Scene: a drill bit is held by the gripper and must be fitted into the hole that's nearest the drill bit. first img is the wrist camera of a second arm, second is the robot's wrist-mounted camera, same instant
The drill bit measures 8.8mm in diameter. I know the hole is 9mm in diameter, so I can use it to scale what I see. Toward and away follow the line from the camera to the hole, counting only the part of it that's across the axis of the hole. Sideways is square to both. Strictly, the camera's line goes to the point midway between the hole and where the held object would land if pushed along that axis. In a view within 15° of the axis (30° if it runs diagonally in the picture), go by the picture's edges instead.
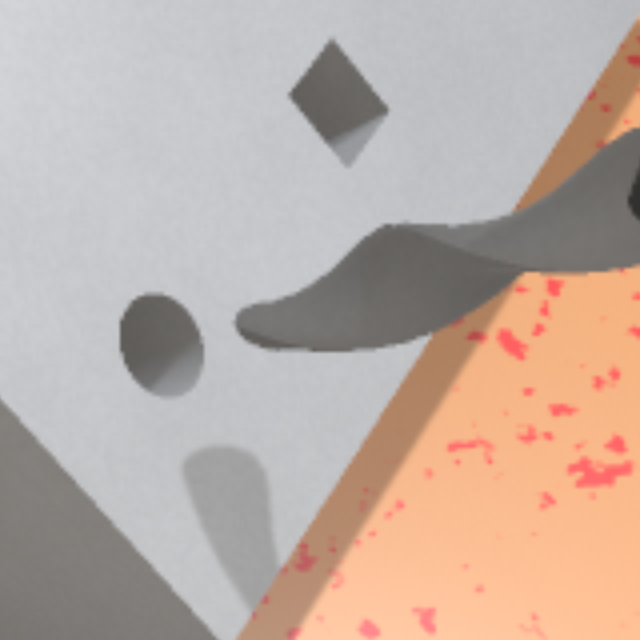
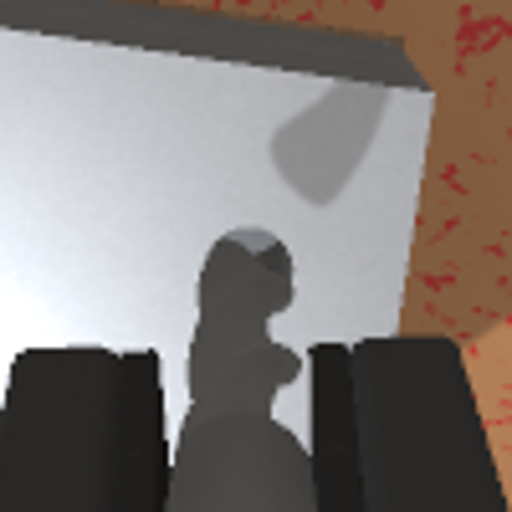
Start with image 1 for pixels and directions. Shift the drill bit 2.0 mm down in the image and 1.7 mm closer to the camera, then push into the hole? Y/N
No. That move goes the wrong way. Move the drill bit 2.0 mm up in the image and 1.7 mm closer to the camera. Then push it straight in.
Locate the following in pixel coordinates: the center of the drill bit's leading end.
(275, 326)
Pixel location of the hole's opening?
(162, 345)
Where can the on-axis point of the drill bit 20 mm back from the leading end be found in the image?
(471, 257)
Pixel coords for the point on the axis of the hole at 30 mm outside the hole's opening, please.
(427, 238)
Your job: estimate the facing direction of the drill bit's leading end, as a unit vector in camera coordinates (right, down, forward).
[-0.54, 0.14, 0.83]
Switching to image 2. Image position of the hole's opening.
(248, 270)
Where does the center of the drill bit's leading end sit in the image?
(246, 276)
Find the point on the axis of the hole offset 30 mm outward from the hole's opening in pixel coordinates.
(251, 369)
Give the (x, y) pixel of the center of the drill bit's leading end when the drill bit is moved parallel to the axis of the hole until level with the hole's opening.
(245, 245)
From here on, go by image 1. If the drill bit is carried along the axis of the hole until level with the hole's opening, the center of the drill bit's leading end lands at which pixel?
(184, 361)
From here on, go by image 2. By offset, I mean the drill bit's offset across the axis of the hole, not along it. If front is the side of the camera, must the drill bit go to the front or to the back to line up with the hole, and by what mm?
To the back, 2.6 mm.
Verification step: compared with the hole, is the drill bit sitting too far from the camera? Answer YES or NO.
NO
